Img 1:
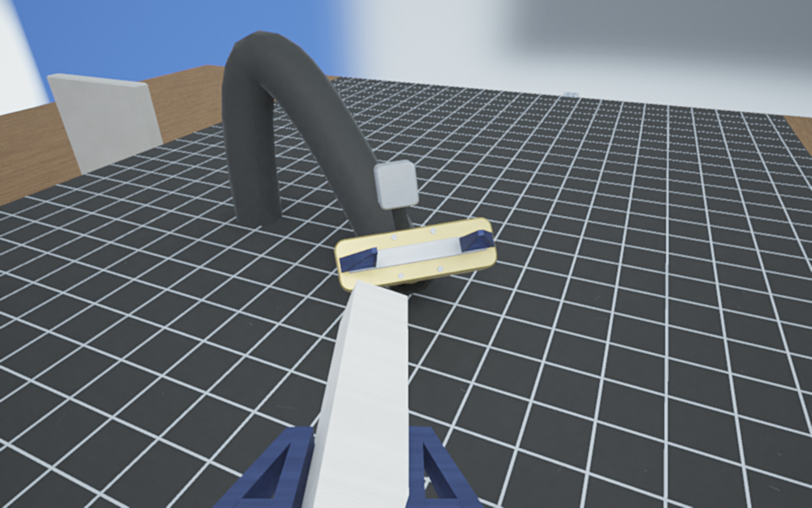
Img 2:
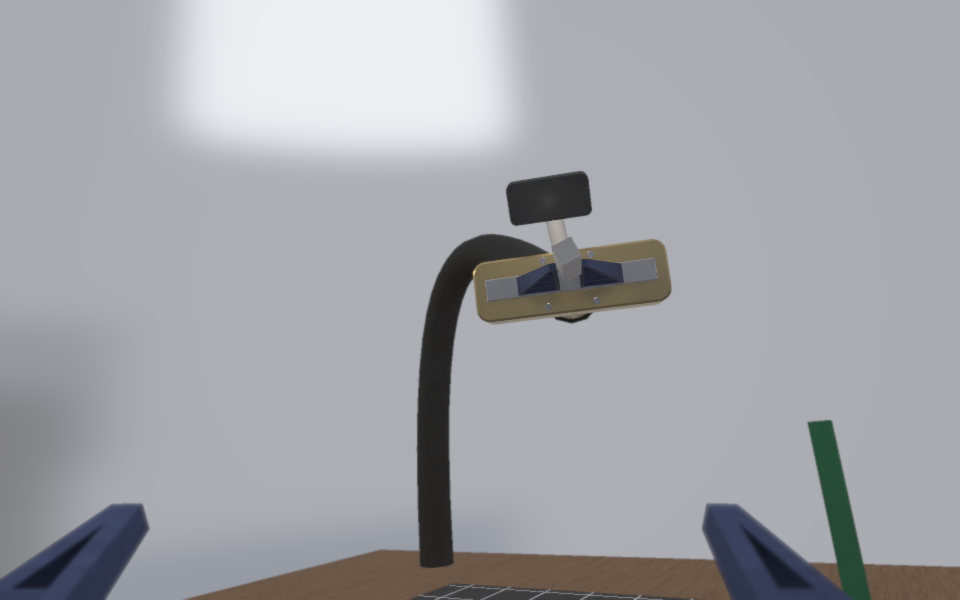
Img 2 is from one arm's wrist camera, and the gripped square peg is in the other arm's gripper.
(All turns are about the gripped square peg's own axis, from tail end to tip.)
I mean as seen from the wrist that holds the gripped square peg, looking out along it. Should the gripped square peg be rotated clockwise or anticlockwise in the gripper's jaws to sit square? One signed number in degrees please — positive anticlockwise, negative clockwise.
21
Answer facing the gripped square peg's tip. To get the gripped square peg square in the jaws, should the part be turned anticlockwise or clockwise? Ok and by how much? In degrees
21 degrees clockwise
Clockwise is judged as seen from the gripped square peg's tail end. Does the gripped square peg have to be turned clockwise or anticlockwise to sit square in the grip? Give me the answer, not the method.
anticlockwise
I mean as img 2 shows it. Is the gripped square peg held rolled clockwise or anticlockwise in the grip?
anticlockwise
